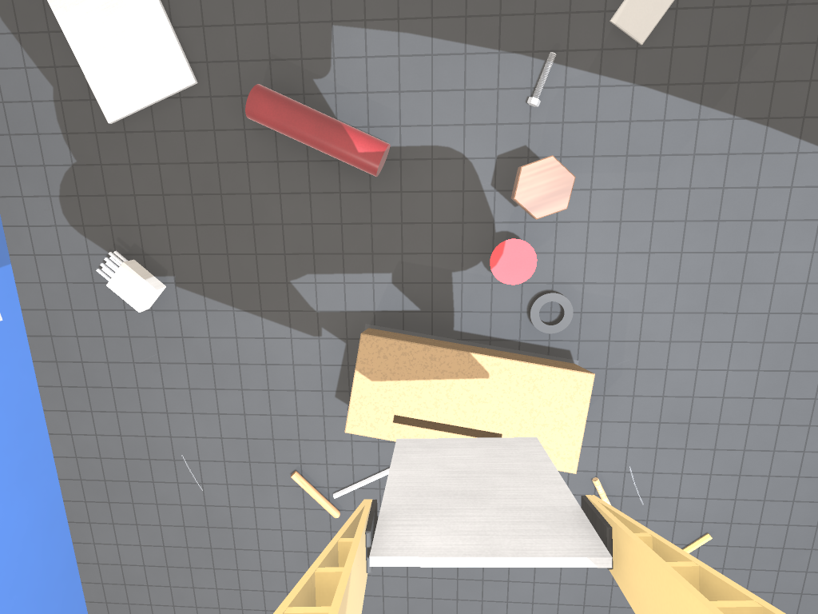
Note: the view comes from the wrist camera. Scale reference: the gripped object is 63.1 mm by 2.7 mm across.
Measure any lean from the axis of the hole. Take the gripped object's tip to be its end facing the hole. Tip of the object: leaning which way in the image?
Right
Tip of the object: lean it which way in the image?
Left
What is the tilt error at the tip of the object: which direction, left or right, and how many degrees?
Right, 2°
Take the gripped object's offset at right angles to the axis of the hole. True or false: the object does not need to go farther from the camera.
False
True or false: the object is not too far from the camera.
True
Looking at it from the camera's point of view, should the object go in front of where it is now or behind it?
behind
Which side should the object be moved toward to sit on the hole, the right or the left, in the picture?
left
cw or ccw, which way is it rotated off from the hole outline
ccw
